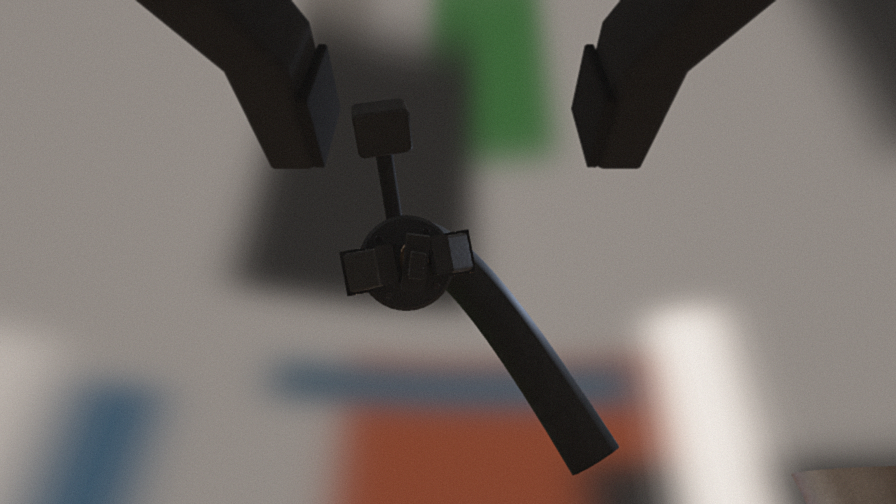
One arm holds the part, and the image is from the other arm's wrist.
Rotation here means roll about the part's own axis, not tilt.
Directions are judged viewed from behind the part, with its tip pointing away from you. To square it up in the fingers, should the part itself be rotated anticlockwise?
No
